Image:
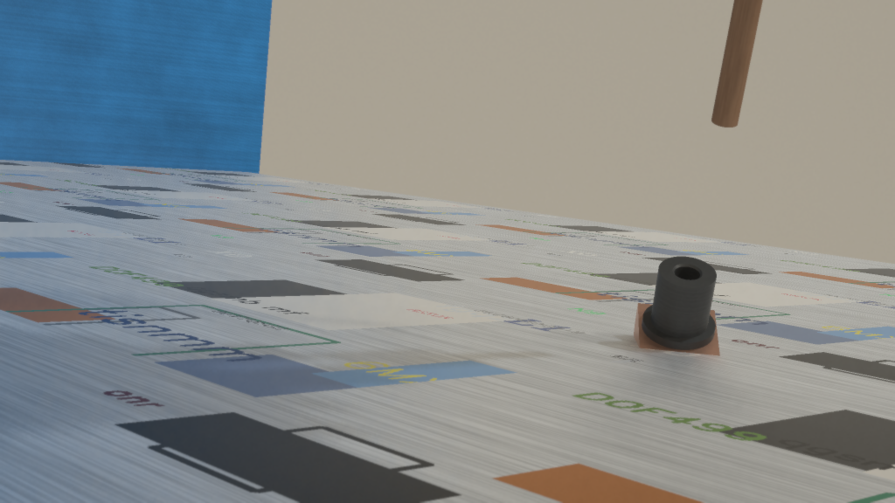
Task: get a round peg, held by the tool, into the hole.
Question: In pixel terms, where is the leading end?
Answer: (724, 122)

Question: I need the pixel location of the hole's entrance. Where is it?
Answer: (687, 271)

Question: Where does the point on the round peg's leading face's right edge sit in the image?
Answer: (737, 124)

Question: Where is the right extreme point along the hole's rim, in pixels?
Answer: (700, 274)

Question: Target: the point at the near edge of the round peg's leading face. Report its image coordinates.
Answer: (723, 127)

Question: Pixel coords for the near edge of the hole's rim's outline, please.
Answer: (686, 278)

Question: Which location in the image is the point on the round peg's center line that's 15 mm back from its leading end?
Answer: (736, 59)

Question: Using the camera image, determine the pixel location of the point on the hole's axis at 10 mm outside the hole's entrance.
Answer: (693, 237)

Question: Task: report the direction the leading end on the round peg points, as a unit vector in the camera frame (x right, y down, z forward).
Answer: [-0.08, 0.87, 0.49]

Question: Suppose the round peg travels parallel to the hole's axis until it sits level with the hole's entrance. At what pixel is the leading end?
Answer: (697, 279)

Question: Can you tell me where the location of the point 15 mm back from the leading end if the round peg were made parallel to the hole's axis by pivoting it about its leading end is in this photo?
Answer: (735, 60)

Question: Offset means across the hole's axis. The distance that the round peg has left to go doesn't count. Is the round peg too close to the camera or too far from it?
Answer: Too close

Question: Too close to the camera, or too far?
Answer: Too close.
